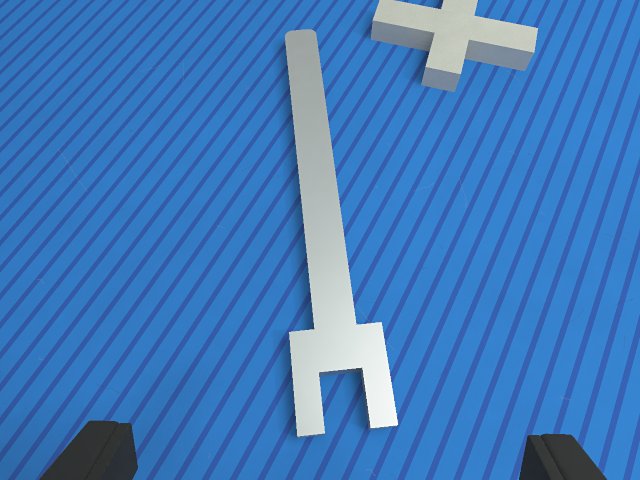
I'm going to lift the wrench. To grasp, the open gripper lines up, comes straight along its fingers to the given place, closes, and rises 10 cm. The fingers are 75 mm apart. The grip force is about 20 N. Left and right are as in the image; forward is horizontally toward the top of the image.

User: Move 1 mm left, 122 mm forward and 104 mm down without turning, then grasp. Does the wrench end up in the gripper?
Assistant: No

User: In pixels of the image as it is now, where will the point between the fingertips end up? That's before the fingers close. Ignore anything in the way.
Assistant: (323, 185)

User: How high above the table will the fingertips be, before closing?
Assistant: 17 mm

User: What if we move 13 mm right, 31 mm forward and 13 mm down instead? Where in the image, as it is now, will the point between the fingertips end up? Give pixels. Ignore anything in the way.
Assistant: (381, 315)

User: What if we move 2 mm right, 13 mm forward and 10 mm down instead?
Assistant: (336, 387)

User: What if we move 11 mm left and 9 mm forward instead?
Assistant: (270, 404)
